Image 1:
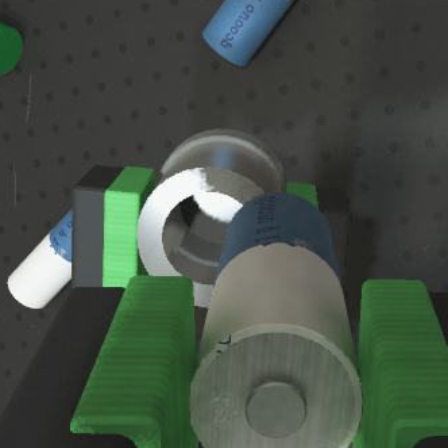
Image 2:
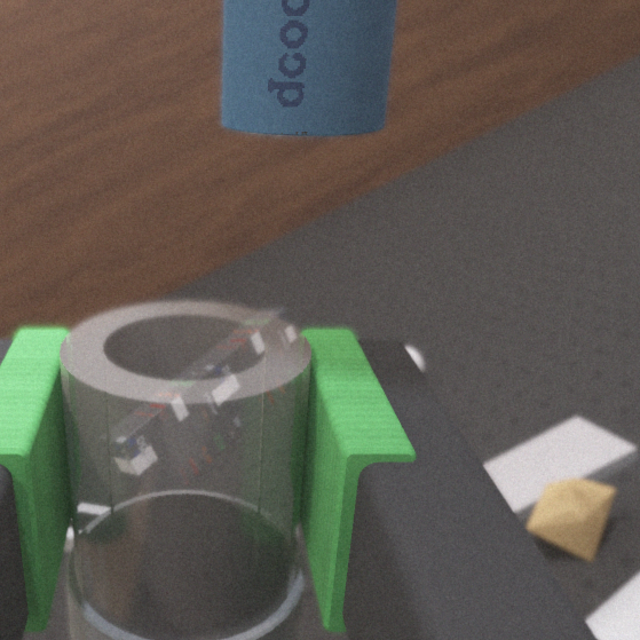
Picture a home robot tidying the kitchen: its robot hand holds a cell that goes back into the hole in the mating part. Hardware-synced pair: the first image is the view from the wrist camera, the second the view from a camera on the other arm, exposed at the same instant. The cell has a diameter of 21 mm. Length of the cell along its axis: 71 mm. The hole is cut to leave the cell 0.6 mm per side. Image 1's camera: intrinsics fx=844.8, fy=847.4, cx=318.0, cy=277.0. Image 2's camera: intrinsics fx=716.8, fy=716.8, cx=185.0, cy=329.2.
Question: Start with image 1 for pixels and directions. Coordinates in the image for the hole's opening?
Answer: (210, 239)
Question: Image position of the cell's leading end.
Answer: (278, 243)
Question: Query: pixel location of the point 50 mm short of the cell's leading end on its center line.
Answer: (277, 341)
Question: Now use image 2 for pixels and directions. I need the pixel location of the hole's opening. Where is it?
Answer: (185, 344)
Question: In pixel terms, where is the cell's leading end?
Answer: (301, 127)
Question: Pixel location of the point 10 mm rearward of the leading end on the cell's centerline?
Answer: (306, 44)
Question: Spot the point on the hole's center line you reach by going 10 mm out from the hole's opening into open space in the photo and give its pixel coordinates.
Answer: (185, 273)
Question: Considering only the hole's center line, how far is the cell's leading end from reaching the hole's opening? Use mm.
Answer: 27 mm
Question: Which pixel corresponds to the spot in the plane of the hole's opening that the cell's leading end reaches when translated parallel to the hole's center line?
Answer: (289, 321)
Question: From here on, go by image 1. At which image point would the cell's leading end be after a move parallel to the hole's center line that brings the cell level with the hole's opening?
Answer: (279, 210)
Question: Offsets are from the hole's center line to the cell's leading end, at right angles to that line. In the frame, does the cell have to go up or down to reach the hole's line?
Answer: It has to go down in the frame.
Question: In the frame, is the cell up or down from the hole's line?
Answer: It's up from the line in the frame.
